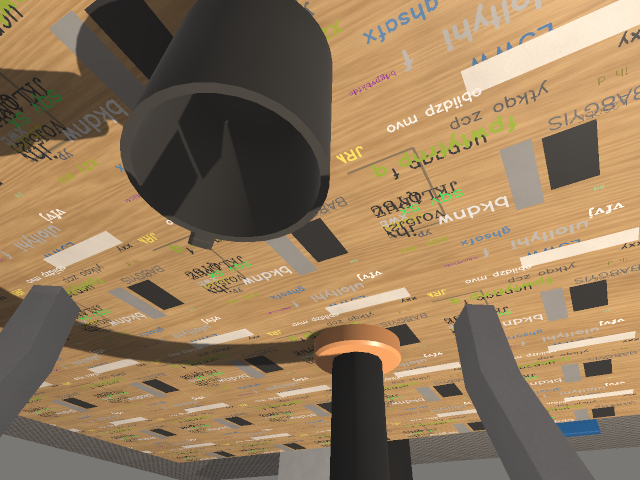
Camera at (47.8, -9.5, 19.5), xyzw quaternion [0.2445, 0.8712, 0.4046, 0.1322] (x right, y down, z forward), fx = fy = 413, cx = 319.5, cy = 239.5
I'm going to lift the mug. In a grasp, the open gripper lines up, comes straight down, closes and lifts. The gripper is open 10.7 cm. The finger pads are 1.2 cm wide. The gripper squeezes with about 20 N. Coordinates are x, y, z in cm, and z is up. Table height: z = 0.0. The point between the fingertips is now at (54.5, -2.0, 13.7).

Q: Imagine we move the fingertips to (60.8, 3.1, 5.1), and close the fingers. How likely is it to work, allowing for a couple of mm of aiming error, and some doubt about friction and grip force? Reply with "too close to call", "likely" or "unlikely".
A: unlikely

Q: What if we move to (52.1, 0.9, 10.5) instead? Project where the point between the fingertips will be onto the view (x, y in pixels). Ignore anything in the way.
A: (384, 243)

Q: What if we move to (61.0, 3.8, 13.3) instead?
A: (231, 394)

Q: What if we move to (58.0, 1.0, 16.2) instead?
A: (229, 445)
